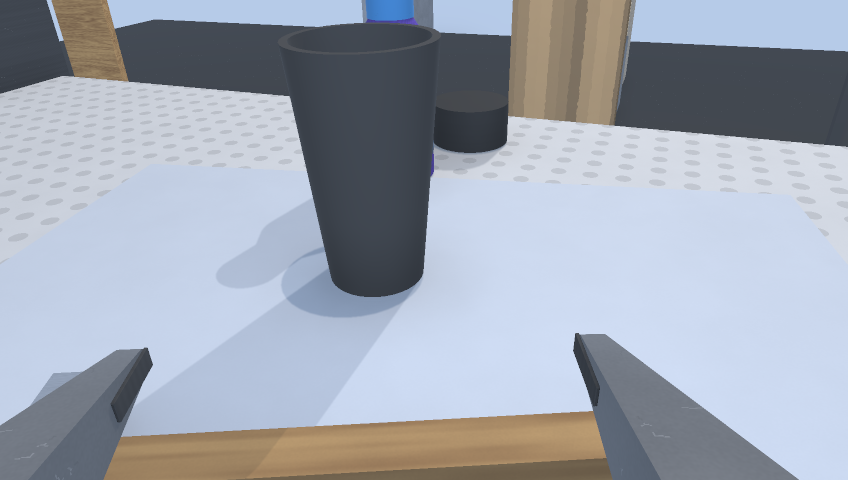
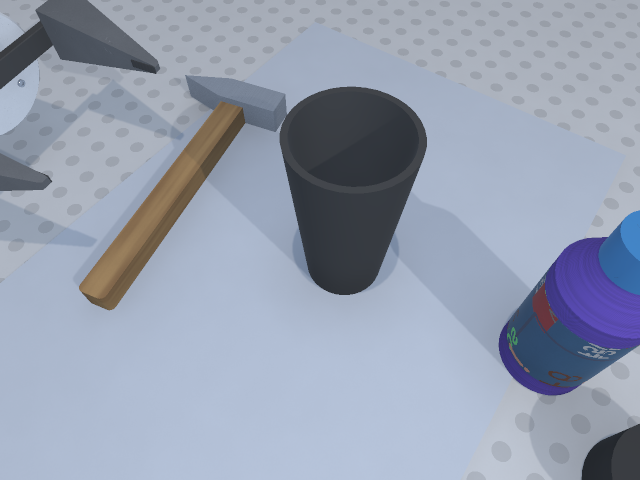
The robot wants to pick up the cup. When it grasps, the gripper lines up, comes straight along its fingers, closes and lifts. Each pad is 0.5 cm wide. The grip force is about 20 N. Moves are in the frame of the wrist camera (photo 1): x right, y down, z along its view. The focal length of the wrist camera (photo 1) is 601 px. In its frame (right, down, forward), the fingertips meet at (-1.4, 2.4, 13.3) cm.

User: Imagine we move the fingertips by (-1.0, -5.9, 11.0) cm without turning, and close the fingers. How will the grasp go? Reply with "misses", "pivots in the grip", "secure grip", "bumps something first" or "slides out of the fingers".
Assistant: slides out of the fingers

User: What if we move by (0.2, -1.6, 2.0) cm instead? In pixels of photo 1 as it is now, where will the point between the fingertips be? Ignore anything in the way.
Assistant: (380, 272)

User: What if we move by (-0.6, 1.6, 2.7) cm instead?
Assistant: (349, 388)

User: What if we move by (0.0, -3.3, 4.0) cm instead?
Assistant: (376, 210)
